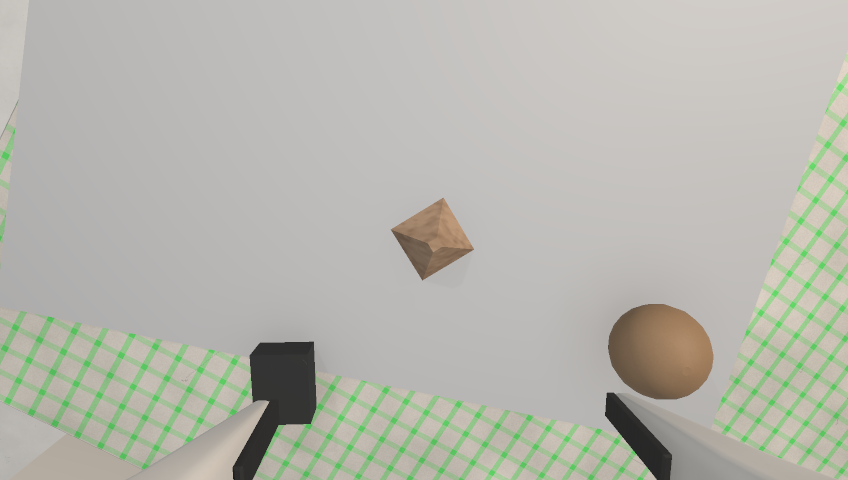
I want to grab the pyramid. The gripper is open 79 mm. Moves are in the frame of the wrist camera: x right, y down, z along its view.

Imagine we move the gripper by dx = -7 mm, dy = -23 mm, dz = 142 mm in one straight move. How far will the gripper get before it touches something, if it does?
All the way

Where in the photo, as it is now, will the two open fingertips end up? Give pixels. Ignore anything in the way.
(348, 272) and (491, 270)
